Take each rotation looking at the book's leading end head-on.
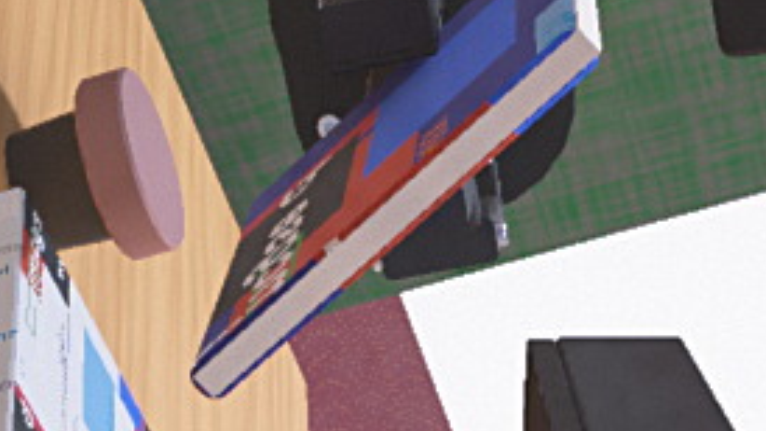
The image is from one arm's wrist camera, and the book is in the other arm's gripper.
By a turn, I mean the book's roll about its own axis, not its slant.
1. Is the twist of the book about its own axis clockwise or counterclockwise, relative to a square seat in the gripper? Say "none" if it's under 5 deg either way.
counterclockwise
